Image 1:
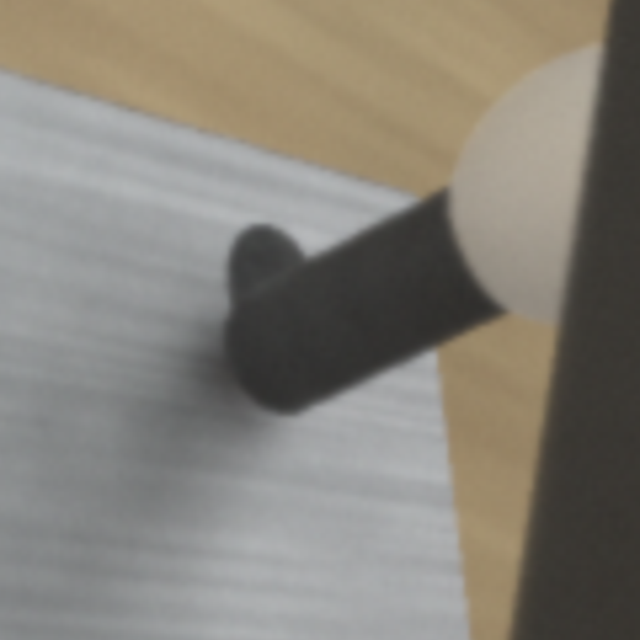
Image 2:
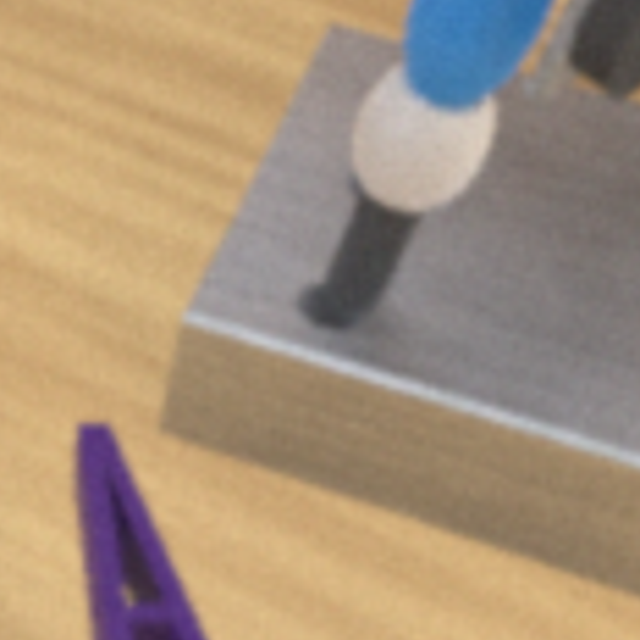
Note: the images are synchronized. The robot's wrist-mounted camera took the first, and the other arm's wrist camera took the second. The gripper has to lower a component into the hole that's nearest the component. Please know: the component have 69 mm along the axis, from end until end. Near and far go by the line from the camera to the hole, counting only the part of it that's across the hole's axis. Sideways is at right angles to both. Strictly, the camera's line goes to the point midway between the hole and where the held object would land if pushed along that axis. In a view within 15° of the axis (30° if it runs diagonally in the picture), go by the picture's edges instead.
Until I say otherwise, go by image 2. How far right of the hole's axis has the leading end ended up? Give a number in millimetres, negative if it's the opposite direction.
1.9
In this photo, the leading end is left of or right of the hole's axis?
right
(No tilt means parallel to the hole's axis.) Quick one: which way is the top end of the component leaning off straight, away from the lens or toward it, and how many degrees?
Toward the lens, 5°
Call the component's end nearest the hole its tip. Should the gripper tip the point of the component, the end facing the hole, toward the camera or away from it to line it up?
Toward the camera
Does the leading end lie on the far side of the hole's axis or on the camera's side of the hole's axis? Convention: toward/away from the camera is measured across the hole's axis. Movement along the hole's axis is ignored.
far side
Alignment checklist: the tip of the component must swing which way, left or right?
right
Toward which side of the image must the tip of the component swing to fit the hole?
Right
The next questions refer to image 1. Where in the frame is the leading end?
[270, 353]
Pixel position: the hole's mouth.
[275, 295]
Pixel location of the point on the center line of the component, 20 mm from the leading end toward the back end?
[531, 222]
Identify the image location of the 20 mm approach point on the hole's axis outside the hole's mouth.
[554, 195]
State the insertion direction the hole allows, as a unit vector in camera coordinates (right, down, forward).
[-0.83, 0.37, 0.41]
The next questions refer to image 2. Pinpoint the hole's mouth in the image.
[330, 306]
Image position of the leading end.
[352, 289]
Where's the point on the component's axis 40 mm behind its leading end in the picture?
[469, 28]
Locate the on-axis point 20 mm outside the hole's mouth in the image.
[371, 176]
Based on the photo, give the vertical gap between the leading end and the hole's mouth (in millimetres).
0.6 mm
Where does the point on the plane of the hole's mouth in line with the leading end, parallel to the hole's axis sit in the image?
[351, 292]
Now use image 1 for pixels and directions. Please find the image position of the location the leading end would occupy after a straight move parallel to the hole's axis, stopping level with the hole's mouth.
[262, 356]
